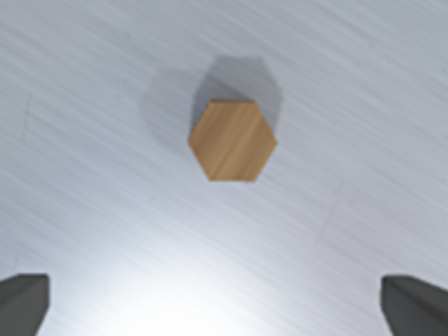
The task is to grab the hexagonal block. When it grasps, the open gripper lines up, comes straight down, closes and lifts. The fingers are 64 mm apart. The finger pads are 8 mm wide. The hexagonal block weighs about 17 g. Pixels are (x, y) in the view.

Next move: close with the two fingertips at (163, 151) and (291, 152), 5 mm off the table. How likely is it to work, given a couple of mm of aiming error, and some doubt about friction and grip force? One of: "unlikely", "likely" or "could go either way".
could go either way
